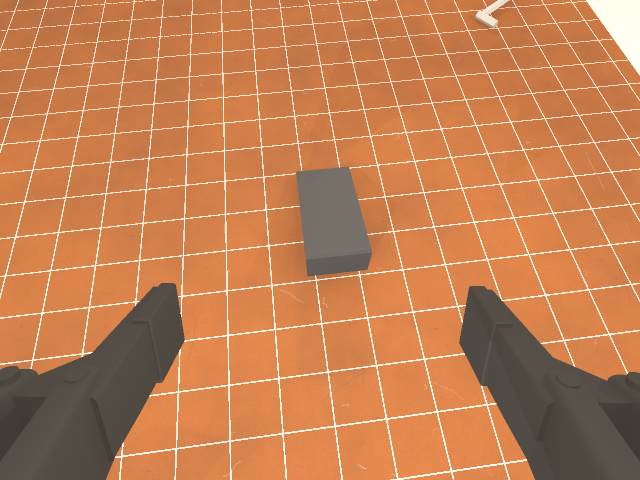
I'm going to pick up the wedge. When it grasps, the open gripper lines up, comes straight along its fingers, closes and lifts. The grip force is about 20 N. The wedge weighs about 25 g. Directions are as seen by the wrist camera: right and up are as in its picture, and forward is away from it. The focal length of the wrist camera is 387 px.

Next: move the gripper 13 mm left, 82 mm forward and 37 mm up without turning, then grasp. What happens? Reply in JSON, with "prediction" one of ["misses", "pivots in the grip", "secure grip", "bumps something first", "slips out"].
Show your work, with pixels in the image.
Open fingertips: [211, 215] and [382, 217]
Their height above the table: 12 mm
Way in: clear.
The fingers overlap it by 27 mm from their tips.
Width at the pads: 31 mm
Once gripped, the pads press on it head-on.
Weight: about 25 g
Center of mass: [331, 225]
The pads can hold that.
Answer: {"prediction": "secure grip"}

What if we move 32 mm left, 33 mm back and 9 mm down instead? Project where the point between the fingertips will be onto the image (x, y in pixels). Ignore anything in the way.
[187, 378]

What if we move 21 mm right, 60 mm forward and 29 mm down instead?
[364, 349]
